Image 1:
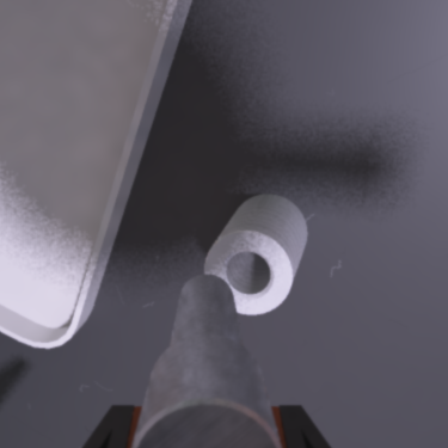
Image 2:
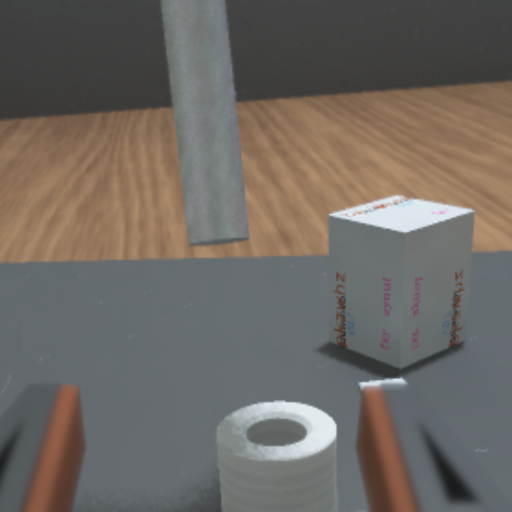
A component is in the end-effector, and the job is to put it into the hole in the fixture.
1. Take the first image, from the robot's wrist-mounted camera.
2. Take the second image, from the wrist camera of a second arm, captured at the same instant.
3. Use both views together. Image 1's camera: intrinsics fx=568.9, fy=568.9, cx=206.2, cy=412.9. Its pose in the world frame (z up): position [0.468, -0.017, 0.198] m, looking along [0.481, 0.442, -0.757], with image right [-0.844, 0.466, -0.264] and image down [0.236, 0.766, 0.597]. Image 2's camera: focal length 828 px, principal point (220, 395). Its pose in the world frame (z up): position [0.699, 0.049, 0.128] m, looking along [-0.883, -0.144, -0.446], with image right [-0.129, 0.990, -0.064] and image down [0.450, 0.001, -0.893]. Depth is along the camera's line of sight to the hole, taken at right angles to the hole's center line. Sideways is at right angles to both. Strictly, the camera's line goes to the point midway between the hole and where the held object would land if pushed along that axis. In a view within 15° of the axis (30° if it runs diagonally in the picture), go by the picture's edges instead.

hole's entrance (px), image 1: (247, 275)
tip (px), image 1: (206, 301)
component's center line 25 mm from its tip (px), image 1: (206, 329)
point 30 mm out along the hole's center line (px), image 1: (224, 320)
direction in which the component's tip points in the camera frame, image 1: [0.00, -0.40, 0.91]
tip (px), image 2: (219, 242)
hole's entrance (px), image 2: (276, 428)
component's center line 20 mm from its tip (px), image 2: (208, 146)
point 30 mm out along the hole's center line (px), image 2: (271, 305)
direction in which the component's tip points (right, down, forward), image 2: [0.11, 0.99, 0.10]
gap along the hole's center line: 43 mm
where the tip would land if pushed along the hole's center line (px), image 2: (230, 418)
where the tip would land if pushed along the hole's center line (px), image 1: (244, 237)
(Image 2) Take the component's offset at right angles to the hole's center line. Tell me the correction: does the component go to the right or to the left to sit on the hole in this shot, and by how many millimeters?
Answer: To the right, 10 millimeters
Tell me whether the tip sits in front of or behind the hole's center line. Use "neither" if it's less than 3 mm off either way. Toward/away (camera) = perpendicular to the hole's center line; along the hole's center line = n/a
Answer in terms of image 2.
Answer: behind
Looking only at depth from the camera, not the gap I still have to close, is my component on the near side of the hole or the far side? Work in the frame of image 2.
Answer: It's on the far side.
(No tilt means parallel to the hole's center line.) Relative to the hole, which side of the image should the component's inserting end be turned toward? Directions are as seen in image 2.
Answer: Left
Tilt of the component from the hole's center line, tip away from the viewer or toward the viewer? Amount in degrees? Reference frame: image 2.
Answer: 21° toward
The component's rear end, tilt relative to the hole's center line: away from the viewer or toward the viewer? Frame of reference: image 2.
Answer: away
